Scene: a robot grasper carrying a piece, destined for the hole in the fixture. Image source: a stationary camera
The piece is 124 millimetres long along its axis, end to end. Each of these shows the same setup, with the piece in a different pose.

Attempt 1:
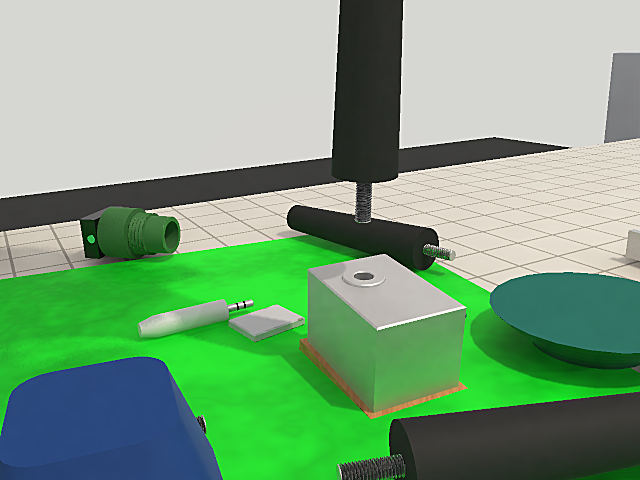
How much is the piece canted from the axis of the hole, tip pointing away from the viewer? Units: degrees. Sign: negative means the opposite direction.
0

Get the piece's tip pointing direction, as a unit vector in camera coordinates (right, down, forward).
[-0.01, 0.93, 0.36]

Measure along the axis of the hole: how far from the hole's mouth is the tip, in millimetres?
21.2 mm

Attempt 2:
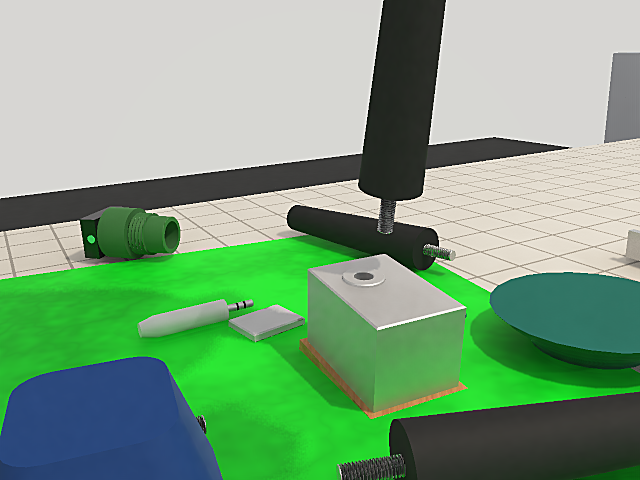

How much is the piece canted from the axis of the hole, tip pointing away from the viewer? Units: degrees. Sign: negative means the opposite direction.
+5

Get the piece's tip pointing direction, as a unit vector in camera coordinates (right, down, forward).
[-0.07, 0.89, 0.45]

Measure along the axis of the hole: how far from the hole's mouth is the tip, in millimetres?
14.5 mm

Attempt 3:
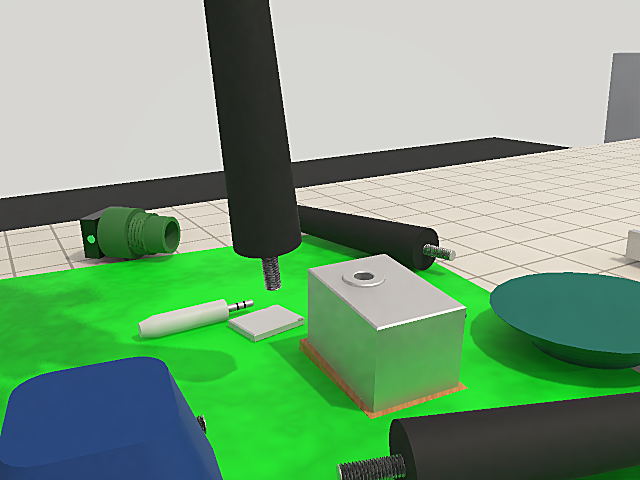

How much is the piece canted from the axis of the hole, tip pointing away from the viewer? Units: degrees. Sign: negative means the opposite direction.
+3

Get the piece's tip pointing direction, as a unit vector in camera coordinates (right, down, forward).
[0.08, 0.91, 0.41]

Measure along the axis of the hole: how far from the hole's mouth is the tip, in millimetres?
0.4 mm

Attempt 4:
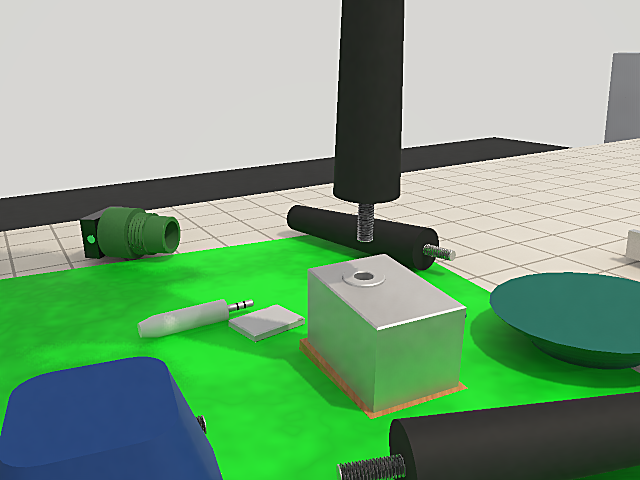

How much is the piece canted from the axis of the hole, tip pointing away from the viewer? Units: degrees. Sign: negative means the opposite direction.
0

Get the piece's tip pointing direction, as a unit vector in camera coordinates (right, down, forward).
[-0.01, 0.93, 0.36]

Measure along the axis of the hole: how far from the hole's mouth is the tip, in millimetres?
14.5 mm

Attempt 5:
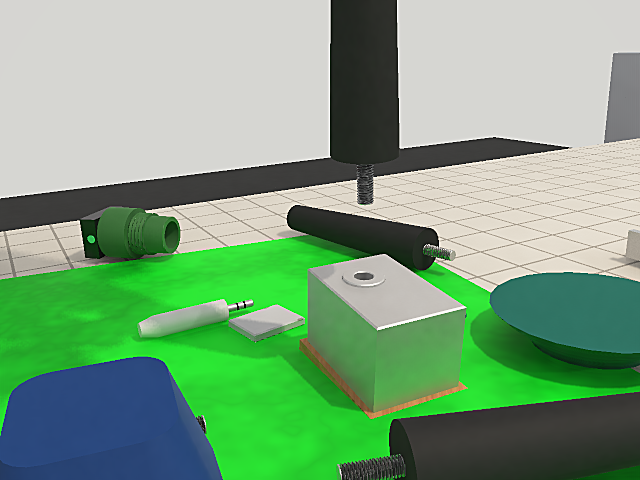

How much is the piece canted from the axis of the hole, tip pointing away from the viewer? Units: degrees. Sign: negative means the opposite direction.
+2

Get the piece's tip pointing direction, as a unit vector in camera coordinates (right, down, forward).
[0.04, 0.92, 0.39]

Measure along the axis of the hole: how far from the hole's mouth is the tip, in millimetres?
29.0 mm

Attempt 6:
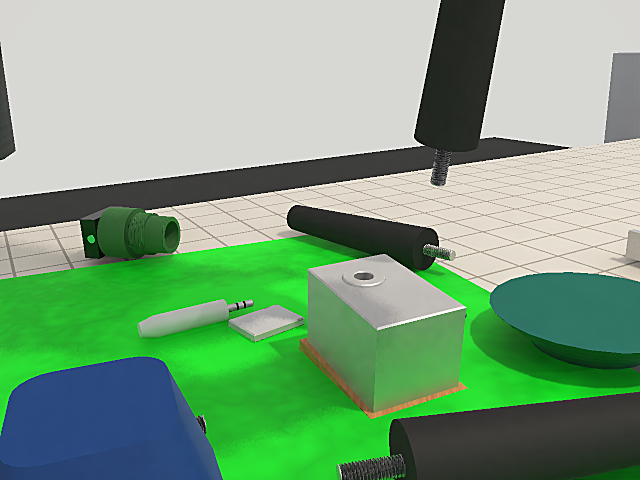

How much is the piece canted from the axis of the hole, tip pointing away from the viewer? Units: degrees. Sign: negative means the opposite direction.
+7

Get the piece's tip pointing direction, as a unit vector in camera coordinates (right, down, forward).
[-0.08, 0.87, 0.48]

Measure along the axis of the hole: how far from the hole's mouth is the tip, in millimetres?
30.4 mm

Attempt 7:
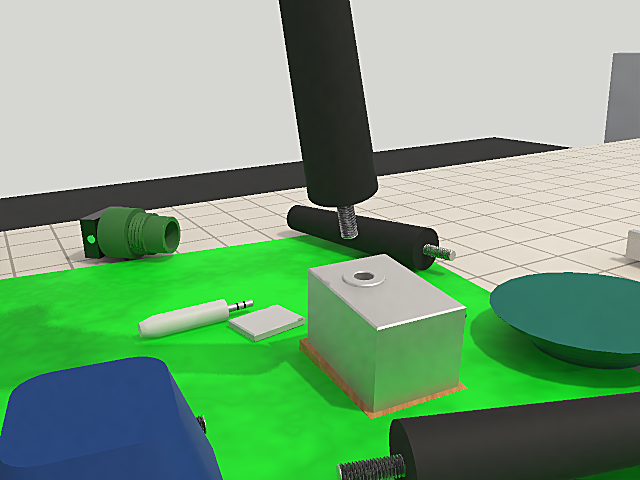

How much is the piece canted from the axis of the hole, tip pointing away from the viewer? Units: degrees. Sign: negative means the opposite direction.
+10

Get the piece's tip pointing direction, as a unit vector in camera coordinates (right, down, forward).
[0.15, 0.85, 0.50]

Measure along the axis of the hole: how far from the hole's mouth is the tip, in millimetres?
19.5 mm

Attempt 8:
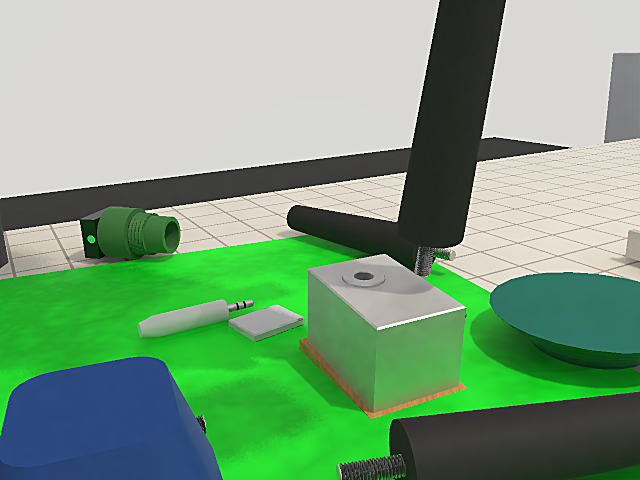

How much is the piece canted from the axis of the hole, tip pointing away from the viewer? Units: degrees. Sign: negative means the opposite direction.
+7

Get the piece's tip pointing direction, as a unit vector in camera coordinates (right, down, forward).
[-0.08, 0.87, 0.48]

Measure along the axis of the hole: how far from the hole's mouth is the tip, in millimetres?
2.4 mm
